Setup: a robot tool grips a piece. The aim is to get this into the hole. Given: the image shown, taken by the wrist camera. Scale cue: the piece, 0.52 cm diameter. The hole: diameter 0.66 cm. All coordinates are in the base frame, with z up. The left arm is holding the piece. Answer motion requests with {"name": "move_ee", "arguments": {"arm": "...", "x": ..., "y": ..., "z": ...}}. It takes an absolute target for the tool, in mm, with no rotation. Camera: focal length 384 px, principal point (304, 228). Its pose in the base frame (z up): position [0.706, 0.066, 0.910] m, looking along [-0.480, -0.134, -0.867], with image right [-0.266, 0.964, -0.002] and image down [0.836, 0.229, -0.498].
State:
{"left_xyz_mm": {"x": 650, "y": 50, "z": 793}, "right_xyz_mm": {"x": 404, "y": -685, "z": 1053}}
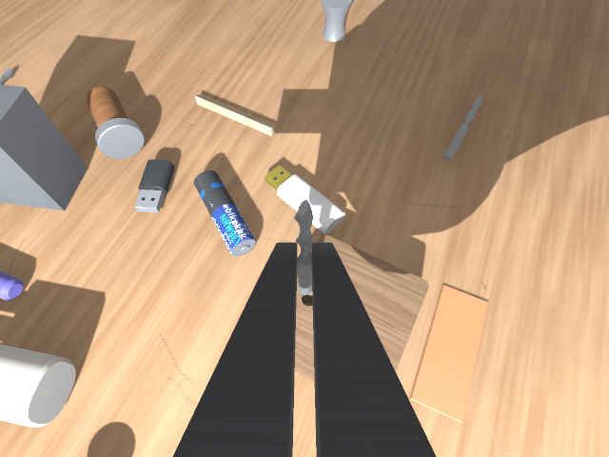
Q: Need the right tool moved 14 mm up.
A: {"name": "move_ee", "arguments": {"arm": "right", "x": 404, "y": -685, "z": 1067}}
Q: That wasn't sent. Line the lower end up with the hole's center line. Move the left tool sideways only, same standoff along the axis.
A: {"name": "move_ee", "arguments": {"arm": "left", "x": 647, "y": 51, "z": 793}}
